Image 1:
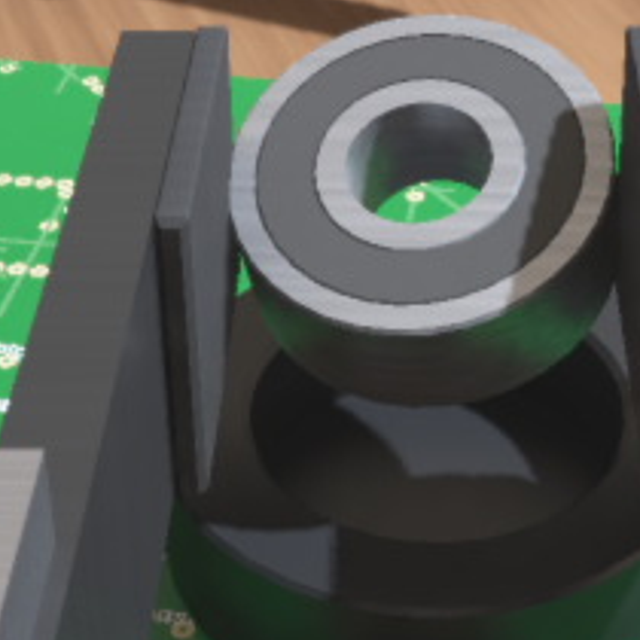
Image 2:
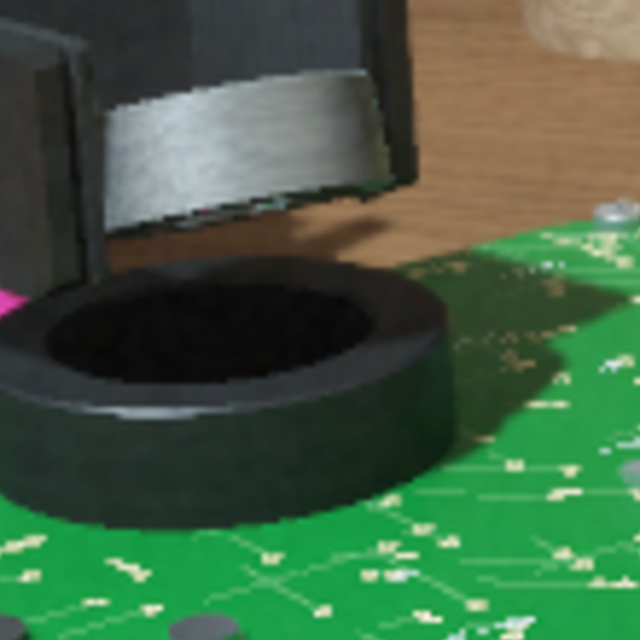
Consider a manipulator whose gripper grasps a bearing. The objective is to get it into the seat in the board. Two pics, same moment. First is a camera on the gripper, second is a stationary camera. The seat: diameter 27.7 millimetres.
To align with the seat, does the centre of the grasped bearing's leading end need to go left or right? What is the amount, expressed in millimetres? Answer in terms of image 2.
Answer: Left, 2.7 mm
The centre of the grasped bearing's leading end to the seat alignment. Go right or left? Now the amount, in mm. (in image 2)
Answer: Left, 2.7 mm
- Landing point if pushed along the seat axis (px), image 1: [434, 361]
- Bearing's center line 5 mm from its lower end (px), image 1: [426, 199]
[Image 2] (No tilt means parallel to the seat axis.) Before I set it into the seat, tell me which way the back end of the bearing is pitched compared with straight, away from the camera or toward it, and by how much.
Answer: Away from the camera by 20.5°
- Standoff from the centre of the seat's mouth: 11.3 mm
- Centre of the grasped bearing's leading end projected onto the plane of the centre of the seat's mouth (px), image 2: [243, 338]
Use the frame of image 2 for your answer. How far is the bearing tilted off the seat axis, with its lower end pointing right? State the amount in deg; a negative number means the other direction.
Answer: +6.3
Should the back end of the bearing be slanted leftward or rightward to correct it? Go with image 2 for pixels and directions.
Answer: It should be slanted rightward.
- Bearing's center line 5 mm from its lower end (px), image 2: [222, 155]
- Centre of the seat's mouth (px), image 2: [211, 328]
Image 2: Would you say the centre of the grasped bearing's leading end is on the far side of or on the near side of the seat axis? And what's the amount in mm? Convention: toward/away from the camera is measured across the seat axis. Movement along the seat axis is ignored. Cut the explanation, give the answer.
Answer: Near side, 3.3 mm
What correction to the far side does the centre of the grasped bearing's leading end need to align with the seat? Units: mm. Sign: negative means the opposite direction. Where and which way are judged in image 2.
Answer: +3.3
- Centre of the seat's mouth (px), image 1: [436, 399]
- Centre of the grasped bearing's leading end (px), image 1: [434, 239]
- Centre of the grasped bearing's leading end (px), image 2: [233, 212]
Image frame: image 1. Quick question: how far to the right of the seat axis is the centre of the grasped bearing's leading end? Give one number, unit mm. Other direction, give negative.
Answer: -0.2
